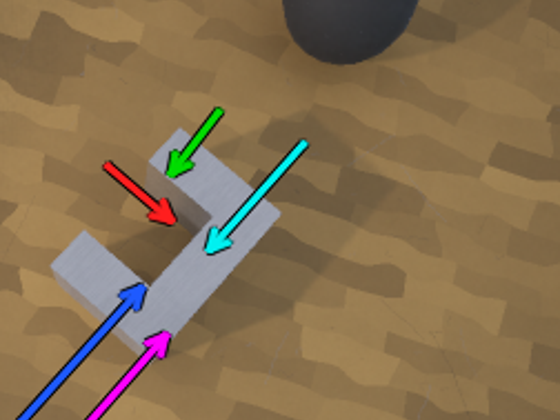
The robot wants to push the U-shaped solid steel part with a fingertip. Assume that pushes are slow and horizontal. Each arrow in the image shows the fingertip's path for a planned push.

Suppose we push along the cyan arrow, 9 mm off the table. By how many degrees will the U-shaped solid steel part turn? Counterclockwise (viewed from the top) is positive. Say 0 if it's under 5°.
-27
